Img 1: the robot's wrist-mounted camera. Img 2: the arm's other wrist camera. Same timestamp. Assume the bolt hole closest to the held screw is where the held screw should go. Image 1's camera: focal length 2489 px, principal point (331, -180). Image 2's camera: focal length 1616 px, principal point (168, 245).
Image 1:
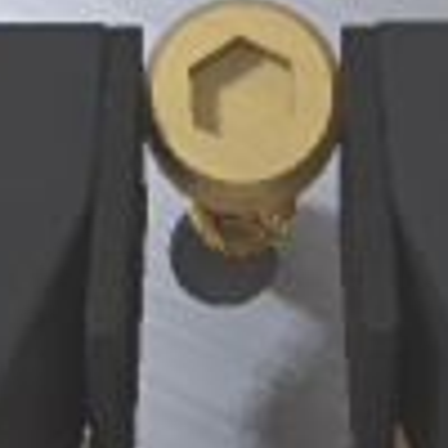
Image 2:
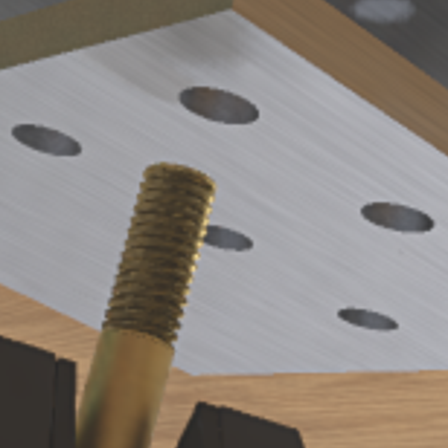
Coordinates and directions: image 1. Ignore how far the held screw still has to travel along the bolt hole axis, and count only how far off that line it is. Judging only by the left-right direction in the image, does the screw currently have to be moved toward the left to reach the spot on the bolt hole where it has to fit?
Yes

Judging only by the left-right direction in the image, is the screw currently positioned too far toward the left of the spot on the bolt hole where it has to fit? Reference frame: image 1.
No

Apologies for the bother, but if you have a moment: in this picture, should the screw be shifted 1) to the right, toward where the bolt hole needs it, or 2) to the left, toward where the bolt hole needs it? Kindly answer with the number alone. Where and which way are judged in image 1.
2

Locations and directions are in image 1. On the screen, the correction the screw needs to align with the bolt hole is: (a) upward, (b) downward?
(b) downward

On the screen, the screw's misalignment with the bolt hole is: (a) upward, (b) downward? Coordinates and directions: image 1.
(a) upward

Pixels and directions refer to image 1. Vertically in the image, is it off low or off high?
High
